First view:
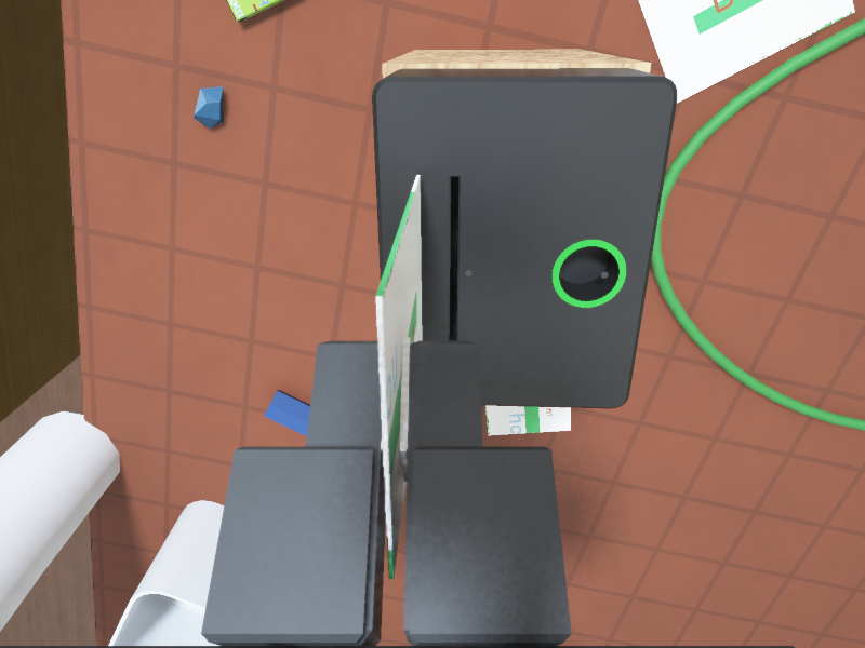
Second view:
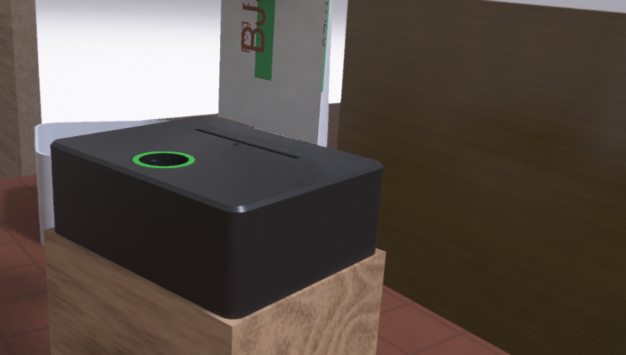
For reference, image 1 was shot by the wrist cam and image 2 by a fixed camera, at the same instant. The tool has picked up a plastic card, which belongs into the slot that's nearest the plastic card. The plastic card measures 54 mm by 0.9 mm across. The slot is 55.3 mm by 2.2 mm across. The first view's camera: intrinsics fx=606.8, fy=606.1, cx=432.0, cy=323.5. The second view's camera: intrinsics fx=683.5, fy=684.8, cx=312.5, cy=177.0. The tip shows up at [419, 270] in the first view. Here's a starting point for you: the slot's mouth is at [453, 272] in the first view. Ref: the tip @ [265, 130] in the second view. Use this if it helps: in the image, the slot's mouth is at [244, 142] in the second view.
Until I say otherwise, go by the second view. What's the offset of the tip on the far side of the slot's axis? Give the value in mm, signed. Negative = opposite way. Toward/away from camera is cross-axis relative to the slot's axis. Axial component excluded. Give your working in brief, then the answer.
The second view: tip at [265, 130], slot at [244, 142]
The first view: tip at [419, 270], slot at [453, 272]
Let g be the gap along the axis, d the offset away from the second view's camera, and s the offset to the right in the second view
s ≈ 8.2 mm
In the second view it looks 5.2 mm out along the axis: 0.97 g + 0.25 d = 5.2
In the first view it looks -9.8 mm across the axis (right is positive): -0.69 d - 0.72 s = -9.8
Solving: g = 3.9 mm, d = 5.6 mm
Answer: +5.6
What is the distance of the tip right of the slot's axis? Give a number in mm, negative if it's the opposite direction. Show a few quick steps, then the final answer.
Tip at [265, 130], slot at [244, 142]
Gap along the axis ≈ 4.0 mm
Pushed straight in, it lands at [265, 140]
Its miss has a component of 20.9 px right
Scale that way ≈ 2.55 px/mm
Offset = 20.9 / 2.55 = 8.2 mm
Answer: +8.2
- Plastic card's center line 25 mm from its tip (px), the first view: [413, 304]
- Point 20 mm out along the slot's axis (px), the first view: [452, 299]
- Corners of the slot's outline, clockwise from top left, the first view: [450, 178], [458, 178], [456, 354], [449, 354]
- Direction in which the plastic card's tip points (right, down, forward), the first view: [0.04, -0.42, 0.91]
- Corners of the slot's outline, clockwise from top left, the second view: [194, 129], [198, 128], [299, 157], [295, 158]
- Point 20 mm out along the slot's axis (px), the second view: [245, 91]
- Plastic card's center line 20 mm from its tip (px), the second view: [268, 80]
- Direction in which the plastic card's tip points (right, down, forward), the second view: [-0.07, 0.95, 0.31]
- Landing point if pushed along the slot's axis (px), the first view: [420, 265]
